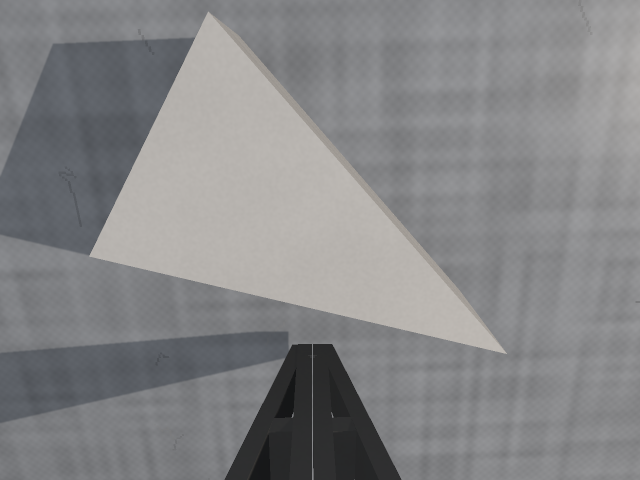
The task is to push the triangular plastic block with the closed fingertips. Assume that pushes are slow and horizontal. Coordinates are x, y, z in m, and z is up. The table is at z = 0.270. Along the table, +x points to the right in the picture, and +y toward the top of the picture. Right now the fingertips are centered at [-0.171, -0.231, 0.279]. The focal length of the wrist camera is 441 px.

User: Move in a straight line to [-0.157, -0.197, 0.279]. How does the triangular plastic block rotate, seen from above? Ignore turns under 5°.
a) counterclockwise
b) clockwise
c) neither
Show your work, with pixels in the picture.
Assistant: The push goes from [312, 357] to [377, 218].
In the picture, it goes mostly up.
The center of mass is at [284, 202]. Projected to the push's height, it's at [286, 196].
The push's line passes right of the center of mass.
Pushing up, right of the center of mass, turns it counterclockwise.
Answer: a

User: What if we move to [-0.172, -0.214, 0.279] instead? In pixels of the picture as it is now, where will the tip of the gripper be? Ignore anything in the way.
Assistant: [308, 294]

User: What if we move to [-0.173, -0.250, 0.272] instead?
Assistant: [303, 406]
